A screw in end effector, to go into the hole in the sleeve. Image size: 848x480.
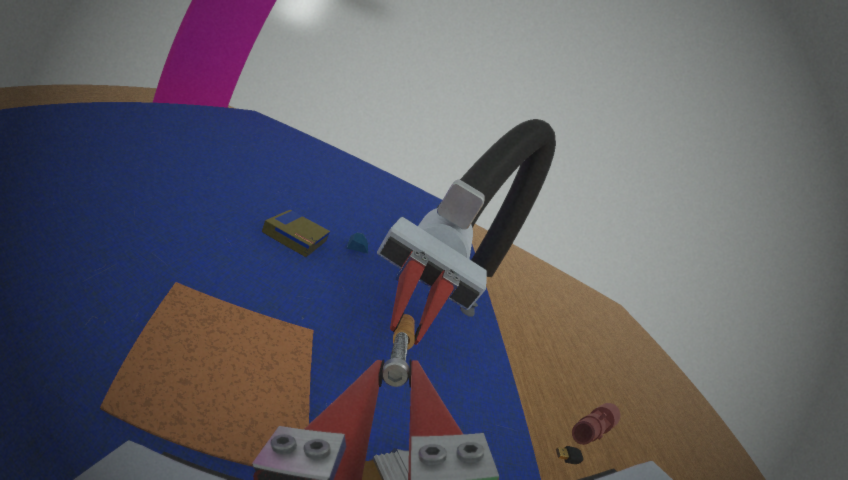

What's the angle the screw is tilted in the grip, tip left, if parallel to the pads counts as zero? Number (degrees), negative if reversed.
-1
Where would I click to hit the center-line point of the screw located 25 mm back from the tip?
(399, 352)
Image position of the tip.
(401, 337)
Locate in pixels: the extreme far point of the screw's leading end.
(401, 343)
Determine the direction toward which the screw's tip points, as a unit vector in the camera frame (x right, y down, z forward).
[-0.01, 0.00, 1.00]
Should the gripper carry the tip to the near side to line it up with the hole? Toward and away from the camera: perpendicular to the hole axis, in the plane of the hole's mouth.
no
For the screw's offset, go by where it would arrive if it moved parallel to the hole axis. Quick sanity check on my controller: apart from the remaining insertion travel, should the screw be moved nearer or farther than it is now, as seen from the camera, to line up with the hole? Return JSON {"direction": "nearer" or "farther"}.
{"direction": "farther"}
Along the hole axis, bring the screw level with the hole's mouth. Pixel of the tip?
(403, 327)
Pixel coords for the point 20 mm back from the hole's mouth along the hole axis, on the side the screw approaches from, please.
(402, 350)
